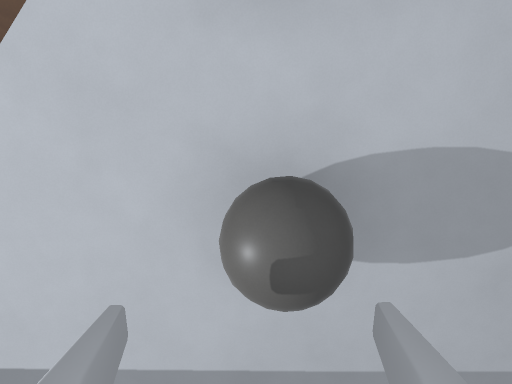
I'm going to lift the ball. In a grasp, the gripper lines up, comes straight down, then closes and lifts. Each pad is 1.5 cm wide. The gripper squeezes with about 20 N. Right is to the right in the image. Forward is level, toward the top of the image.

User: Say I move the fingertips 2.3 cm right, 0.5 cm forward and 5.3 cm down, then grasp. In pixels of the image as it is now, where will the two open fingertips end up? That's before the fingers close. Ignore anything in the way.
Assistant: (204, 239) and (394, 238)

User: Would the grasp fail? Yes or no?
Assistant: No

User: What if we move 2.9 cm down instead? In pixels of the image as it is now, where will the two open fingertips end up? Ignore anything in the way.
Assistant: (144, 277) and (355, 275)

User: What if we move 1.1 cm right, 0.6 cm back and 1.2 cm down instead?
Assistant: (165, 313) and (392, 310)

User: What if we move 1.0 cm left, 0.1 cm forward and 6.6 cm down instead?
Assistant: (140, 235) and (319, 234)

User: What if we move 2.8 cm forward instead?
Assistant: (117, 248) and (382, 246)

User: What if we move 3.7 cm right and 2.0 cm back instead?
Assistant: (232, 365) and (468, 362)

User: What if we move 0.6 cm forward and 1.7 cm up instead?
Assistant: (110, 339) and (389, 336)
